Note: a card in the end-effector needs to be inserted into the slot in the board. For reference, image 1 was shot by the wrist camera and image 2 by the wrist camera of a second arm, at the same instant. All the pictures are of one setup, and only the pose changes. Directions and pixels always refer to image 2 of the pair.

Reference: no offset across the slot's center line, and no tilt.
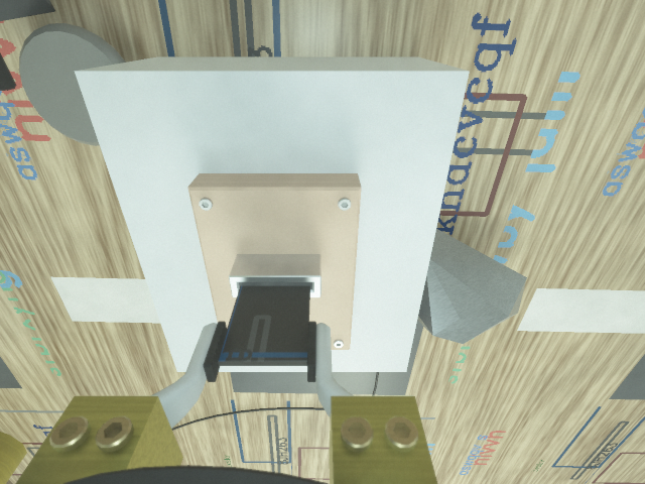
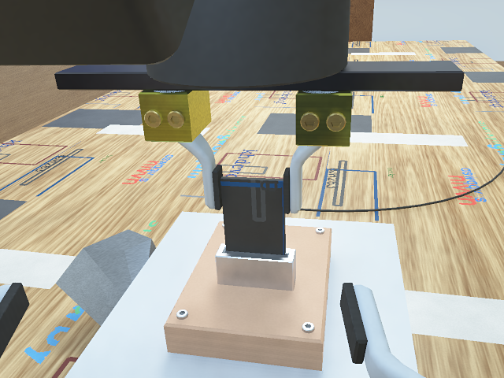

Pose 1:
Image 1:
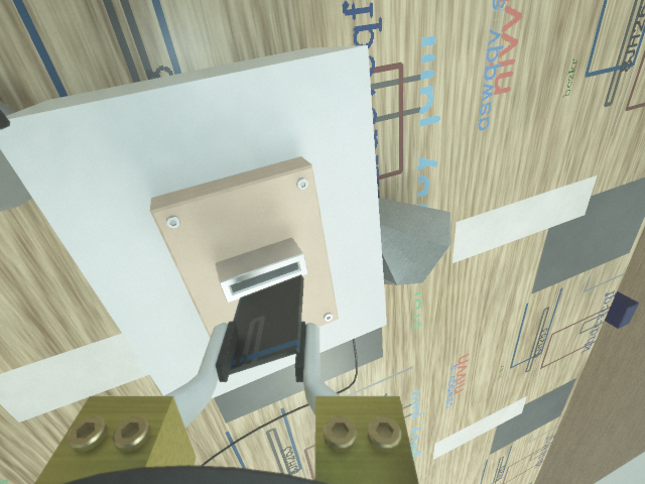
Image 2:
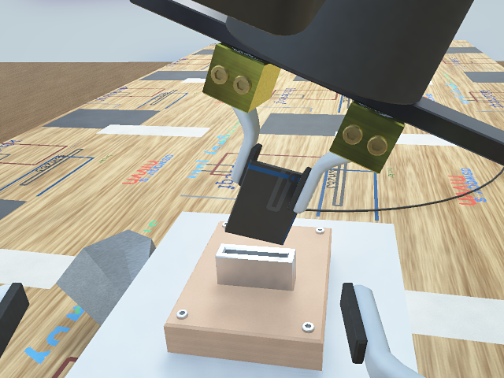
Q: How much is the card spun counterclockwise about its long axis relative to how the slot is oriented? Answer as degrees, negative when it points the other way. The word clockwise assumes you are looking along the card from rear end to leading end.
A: 16
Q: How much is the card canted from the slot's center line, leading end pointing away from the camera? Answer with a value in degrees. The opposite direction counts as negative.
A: 5
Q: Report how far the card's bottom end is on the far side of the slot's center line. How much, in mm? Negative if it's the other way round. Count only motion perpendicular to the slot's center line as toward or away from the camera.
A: -0.3
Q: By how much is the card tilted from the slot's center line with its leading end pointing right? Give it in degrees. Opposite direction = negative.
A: -21
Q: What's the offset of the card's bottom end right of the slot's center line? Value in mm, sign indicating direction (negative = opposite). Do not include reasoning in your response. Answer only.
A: -0.4
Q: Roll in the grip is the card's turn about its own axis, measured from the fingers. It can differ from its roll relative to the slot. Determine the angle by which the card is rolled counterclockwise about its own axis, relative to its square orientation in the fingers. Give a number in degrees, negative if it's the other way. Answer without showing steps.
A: 25
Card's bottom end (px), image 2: (254, 237)
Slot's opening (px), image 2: (255, 252)

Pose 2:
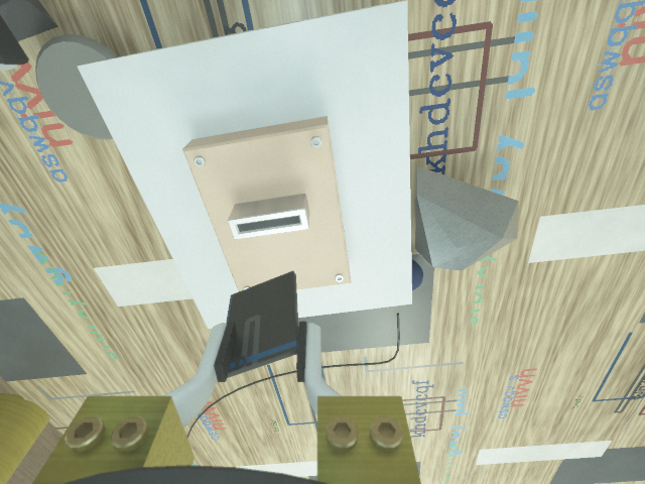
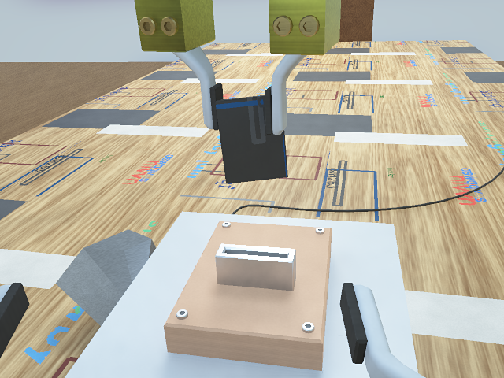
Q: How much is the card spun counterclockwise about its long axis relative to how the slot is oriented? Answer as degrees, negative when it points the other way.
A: 14
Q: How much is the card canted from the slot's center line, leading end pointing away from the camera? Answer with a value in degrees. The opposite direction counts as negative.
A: -4
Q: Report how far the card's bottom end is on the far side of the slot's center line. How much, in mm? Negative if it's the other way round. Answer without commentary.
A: 6.8
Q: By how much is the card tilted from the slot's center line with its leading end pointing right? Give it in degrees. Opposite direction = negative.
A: 4
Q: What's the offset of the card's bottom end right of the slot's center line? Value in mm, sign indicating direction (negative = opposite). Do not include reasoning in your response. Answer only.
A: 1.7
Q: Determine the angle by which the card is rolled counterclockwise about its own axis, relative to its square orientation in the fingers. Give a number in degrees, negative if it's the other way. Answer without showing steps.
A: 23
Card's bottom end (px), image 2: (257, 179)
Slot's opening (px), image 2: (255, 252)

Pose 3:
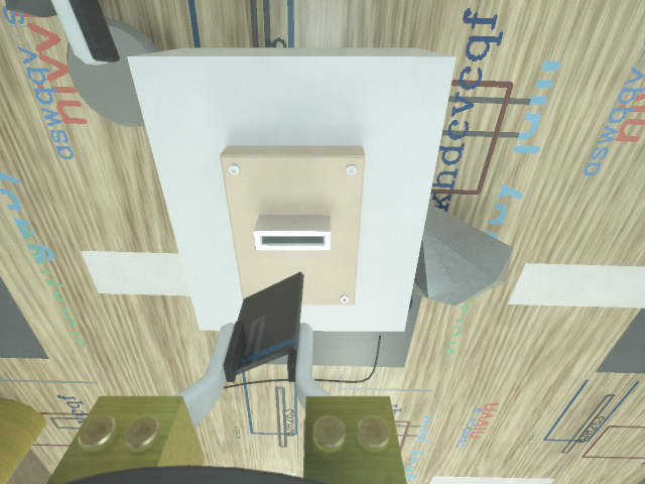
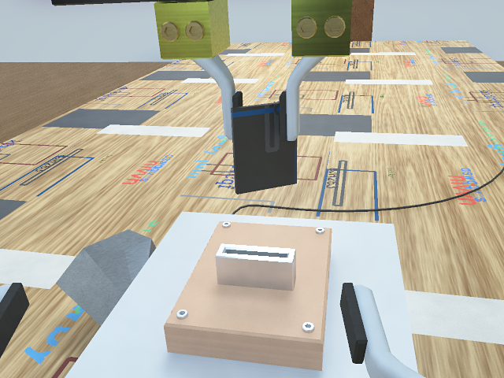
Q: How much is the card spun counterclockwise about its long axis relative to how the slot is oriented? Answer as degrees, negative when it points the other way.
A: 31
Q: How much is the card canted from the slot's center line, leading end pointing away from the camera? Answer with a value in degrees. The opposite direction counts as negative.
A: 0
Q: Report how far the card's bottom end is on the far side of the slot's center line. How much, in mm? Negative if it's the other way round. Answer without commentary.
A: 0.9
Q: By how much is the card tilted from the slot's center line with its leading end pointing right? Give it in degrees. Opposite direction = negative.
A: 0
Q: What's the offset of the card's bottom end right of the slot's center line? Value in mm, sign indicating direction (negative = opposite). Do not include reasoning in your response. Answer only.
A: 5.1
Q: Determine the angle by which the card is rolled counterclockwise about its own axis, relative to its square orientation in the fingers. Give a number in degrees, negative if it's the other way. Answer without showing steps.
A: 31
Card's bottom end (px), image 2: (266, 188)
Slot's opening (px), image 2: (255, 252)

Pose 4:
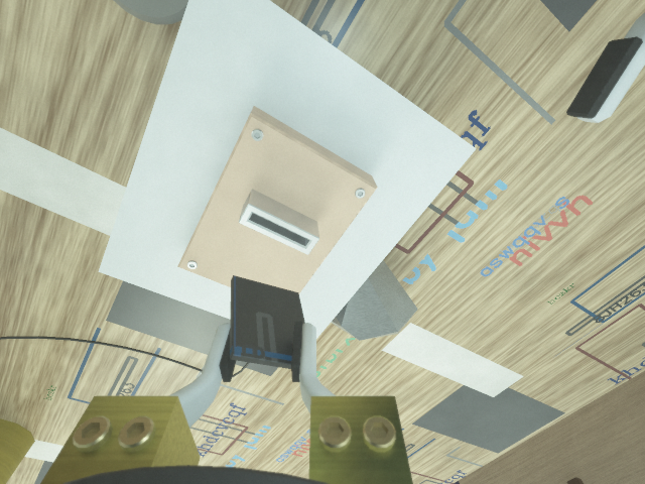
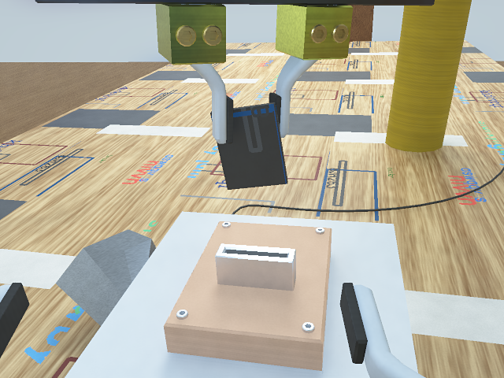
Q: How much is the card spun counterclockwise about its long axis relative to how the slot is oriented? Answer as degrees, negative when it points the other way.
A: 3
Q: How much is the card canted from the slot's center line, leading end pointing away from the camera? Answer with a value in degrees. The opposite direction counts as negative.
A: 1
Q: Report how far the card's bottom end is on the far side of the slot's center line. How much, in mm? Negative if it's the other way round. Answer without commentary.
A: 7.8
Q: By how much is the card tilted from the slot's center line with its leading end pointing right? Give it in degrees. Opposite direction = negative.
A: 8
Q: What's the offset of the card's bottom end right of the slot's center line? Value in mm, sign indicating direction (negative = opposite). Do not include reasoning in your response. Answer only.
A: 1.8
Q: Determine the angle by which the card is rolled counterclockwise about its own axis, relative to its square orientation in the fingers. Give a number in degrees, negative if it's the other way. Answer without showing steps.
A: -28
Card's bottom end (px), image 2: (257, 186)
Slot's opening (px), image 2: (255, 252)

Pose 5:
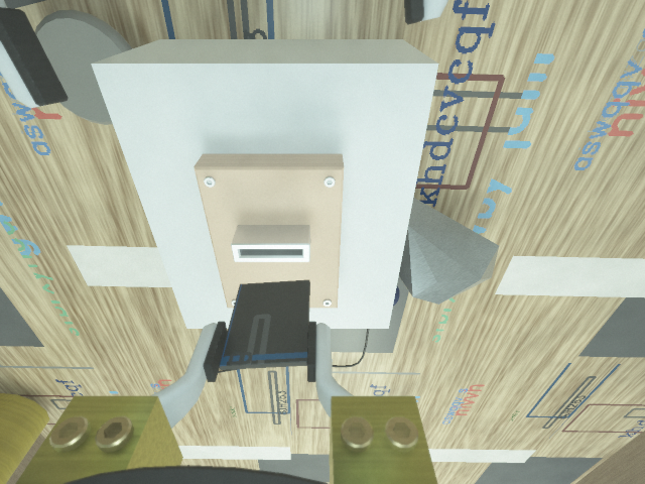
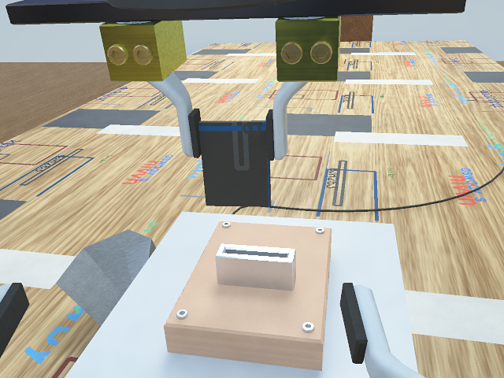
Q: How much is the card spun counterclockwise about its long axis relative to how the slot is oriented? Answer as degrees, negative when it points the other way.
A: 5
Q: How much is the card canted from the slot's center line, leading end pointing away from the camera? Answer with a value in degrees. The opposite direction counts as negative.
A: 0
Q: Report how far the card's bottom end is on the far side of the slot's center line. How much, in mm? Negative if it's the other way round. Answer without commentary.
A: -4.2
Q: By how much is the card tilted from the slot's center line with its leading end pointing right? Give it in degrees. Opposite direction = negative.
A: 0
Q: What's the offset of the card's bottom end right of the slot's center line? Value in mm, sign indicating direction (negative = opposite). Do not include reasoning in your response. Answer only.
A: -5.6
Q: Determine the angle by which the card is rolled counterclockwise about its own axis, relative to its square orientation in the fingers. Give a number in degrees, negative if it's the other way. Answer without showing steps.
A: 5
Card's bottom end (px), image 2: (238, 205)
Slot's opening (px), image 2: (255, 252)
